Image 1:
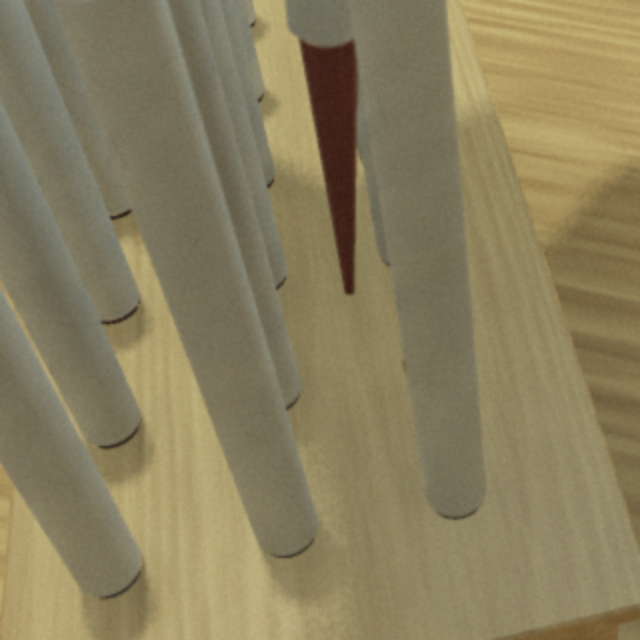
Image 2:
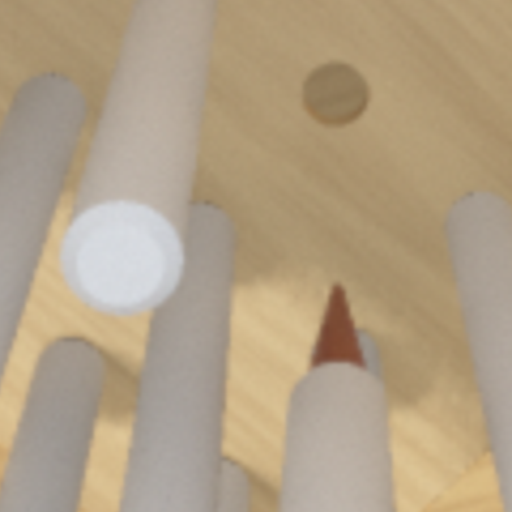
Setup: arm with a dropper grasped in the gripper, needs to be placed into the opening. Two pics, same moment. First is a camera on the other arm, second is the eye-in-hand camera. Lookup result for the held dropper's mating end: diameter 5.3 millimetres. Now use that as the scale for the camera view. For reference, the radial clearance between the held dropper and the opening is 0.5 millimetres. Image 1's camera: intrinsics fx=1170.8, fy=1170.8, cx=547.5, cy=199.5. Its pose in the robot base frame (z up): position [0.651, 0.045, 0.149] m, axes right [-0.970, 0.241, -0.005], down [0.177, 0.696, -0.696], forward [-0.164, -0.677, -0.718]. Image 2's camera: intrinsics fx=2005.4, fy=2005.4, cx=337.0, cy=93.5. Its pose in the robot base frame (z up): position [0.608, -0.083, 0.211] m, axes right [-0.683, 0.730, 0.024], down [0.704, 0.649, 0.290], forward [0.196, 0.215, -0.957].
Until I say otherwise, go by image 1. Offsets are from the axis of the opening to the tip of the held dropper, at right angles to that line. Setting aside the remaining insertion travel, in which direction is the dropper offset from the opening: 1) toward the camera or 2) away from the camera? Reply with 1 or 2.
1
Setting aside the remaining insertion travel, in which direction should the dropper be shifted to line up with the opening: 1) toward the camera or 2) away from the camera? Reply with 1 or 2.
2
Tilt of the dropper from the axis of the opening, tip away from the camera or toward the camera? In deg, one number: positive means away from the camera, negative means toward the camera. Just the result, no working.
-6
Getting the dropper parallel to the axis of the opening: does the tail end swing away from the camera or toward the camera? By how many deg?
toward, 6°
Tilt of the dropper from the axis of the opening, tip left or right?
left
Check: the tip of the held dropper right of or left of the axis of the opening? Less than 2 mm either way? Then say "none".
left
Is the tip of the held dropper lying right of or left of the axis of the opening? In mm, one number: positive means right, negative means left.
-7.4
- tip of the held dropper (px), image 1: (349, 291)
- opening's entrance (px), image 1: (427, 362)
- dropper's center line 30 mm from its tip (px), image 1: (329, 44)
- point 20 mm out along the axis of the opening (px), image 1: (413, 254)
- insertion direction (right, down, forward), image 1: [0.01, 0.70, 0.72]
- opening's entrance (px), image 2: (335, 94)
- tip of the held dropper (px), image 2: (337, 288)
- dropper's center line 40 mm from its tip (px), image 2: (337, 449)
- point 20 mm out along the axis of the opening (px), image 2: (341, 163)
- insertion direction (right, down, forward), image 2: [-0.02, -0.29, 0.96]
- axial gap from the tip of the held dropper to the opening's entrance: 23.4 mm
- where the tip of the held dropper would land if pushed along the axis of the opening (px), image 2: (331, 194)
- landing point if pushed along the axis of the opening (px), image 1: (374, 418)
